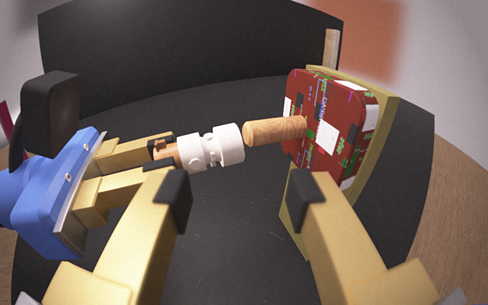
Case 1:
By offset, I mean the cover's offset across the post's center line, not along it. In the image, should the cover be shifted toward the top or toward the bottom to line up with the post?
Toward the top
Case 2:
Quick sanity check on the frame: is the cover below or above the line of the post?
Below
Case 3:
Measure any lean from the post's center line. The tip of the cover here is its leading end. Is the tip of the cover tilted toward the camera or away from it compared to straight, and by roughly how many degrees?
Toward the camera, 2°
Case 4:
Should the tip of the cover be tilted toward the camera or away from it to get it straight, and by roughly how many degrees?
Away from the camera, 2°
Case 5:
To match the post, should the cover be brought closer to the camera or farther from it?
Closer
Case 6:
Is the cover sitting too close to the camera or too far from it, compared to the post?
Too far
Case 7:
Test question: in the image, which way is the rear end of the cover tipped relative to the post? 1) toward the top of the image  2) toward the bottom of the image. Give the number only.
2
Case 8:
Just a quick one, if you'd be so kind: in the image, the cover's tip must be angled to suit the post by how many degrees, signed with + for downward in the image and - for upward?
+3°
